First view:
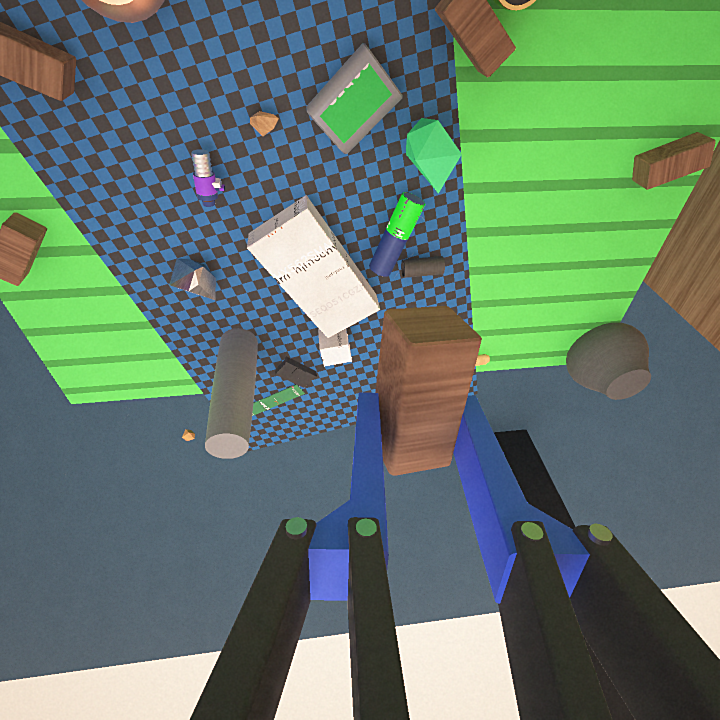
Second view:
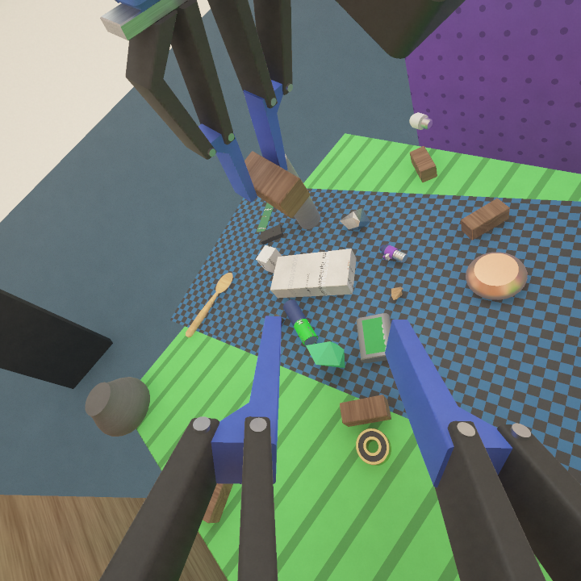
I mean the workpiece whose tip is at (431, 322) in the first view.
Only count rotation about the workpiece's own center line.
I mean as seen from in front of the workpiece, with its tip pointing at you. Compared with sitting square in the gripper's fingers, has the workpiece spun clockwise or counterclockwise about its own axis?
counterclockwise
